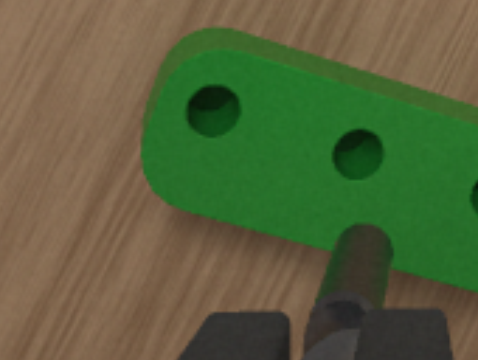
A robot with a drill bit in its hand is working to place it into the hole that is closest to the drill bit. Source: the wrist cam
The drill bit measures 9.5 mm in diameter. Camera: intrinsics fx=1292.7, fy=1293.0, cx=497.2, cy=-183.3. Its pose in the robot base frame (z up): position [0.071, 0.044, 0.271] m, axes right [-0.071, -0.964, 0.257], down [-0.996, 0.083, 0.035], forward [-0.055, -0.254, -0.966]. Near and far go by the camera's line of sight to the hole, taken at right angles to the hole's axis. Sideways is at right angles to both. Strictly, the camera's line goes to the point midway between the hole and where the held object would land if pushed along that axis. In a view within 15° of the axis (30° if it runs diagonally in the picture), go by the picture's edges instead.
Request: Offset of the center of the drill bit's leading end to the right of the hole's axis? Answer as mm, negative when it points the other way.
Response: -6.3
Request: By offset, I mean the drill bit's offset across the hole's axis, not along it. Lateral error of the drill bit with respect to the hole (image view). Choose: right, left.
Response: Left
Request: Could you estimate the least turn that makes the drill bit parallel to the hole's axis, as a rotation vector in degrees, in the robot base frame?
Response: [13, -5, 0]
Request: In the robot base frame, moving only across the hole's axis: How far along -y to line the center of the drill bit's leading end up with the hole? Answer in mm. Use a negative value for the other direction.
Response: 5.8
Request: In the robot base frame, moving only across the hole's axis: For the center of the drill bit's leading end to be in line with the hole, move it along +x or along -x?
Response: +x
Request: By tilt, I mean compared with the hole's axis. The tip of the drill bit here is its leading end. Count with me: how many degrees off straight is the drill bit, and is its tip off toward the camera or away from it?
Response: 10 degrees, away from the camera.
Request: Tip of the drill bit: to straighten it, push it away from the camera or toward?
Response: Toward
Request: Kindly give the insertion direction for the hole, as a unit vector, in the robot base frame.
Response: [0.00, 0.00, -1.00]
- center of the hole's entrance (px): [358, 155]
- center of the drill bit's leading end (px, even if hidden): [363, 251]
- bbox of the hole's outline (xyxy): [333, 130, 384, 180]
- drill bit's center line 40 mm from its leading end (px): [338, 343]
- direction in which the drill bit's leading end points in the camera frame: [-0.02, 0.04, 1.00]
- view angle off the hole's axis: 19 deg
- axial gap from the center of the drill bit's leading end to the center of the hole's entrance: 41.4 mm
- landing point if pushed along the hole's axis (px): [329, 172]
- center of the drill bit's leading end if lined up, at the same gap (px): [398, 230]
